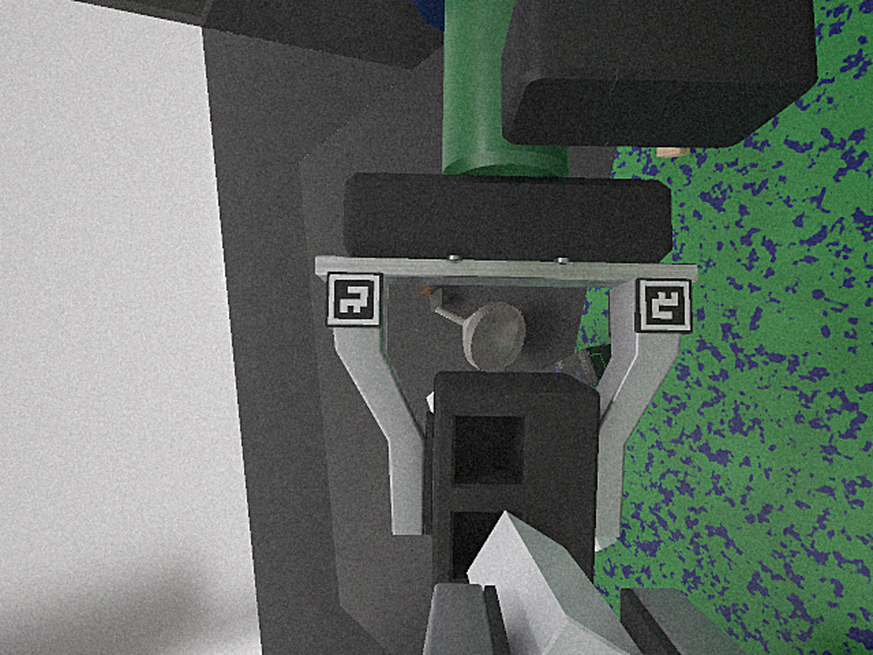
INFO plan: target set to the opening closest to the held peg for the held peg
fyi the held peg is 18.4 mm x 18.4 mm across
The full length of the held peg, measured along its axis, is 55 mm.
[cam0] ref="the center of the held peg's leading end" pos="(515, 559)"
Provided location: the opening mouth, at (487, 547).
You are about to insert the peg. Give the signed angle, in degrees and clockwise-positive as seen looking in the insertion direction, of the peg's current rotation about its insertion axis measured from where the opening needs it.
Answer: +31°

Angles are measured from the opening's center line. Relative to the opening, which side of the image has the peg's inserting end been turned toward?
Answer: Left

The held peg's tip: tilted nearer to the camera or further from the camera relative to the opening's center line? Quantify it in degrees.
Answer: 4° further

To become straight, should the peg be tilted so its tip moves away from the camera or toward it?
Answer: It should be tilted so its tip moves toward the camera.

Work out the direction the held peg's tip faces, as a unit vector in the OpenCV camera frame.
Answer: [-0.05, 0.03, 1.00]

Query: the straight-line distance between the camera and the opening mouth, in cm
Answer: 16.2 cm

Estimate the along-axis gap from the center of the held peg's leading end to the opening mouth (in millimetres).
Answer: 9.0

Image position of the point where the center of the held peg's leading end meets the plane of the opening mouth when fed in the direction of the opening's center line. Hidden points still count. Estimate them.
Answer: (510, 543)

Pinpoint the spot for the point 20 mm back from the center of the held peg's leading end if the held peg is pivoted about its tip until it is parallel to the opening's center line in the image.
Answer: (530, 602)
